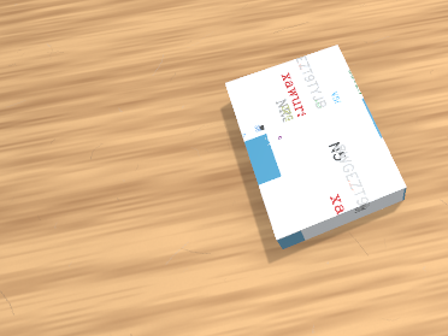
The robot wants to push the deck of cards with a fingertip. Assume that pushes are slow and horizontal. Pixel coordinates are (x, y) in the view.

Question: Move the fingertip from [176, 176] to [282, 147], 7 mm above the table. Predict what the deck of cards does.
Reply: It slides along with almost no turn.
